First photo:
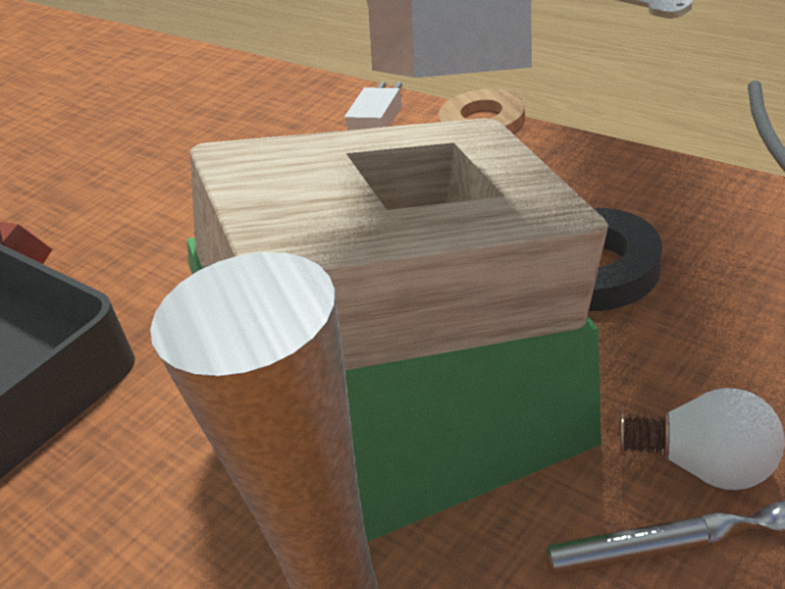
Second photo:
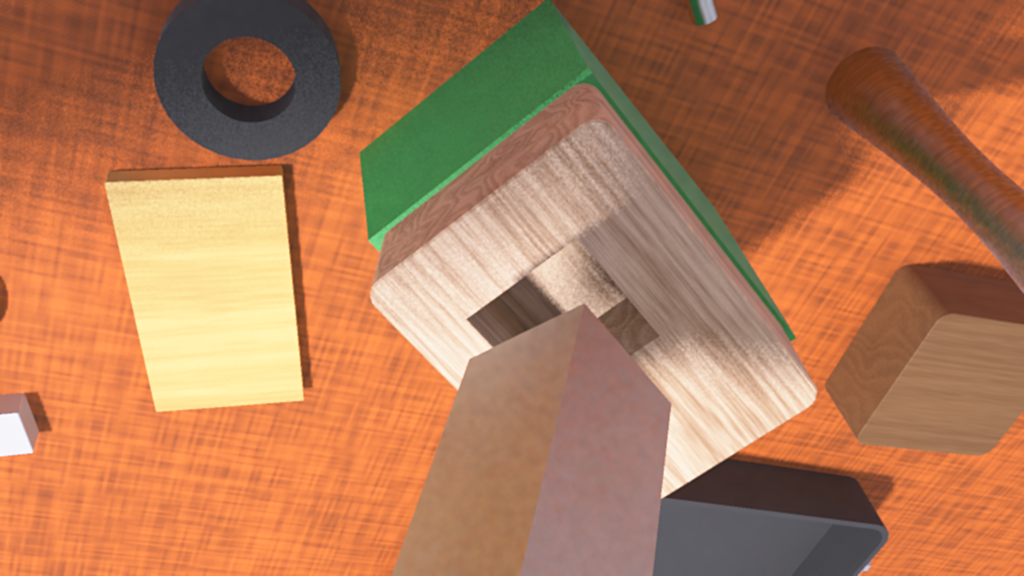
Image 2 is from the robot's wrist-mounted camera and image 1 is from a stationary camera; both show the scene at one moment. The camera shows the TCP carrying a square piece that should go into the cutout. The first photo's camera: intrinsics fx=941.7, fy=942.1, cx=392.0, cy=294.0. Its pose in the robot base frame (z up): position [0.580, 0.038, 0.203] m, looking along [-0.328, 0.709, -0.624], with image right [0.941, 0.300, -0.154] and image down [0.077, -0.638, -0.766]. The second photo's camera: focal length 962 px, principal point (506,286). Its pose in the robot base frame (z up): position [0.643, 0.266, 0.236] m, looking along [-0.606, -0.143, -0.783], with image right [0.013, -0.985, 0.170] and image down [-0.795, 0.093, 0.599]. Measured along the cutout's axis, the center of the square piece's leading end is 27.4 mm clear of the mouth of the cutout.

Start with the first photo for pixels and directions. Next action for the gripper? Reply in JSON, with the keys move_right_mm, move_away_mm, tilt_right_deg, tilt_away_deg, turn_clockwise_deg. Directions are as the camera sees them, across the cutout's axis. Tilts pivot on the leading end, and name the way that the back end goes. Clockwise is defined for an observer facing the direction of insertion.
{"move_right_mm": -3.5, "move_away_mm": -0.1, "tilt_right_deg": 8, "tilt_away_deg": -16, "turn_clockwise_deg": -1}
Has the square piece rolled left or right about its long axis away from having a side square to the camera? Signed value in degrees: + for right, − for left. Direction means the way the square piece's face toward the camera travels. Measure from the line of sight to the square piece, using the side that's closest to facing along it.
+23.3
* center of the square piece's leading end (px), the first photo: (448,69)
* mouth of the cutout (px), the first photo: (422,174)
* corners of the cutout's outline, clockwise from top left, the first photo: (345,153), (454,142), (504,196), (386,210)
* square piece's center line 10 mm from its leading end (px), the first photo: (447,24)
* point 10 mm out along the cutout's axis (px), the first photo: (426,136)
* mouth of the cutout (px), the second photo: (563,327)
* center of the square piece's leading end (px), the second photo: (569,381)
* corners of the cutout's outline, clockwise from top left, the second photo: (465,319), (577,238), (659,335), (551,409)
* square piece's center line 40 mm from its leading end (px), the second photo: (529,552)
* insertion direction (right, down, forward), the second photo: [-0.02, -0.44, 0.90]
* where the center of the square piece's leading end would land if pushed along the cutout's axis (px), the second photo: (559,313)
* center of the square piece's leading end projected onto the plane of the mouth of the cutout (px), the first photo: (437,175)
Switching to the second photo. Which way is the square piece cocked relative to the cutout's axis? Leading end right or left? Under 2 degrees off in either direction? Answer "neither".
right
